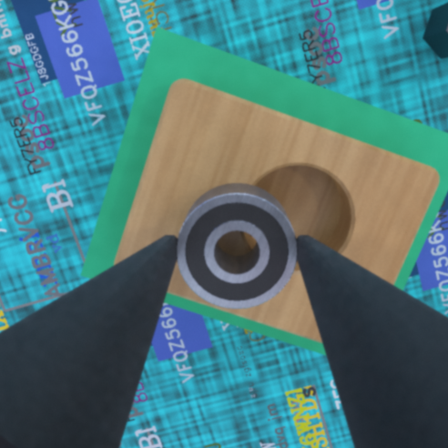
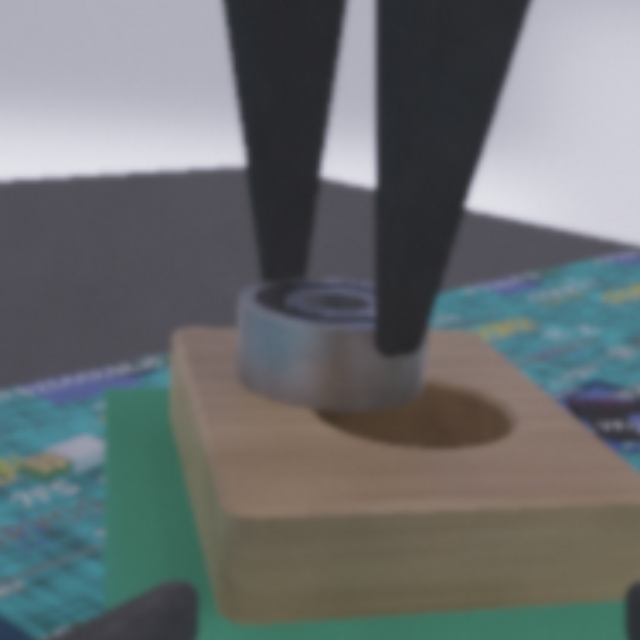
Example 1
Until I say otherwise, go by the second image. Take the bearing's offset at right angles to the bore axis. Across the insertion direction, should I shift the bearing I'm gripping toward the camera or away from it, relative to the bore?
I should shift it toward the camera.

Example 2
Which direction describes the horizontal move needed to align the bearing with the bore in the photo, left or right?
Right

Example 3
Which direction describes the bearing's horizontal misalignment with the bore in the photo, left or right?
Left

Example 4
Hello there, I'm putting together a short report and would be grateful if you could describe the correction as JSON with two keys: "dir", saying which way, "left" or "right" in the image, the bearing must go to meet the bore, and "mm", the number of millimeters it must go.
{"dir": "right", "mm": 18.3}
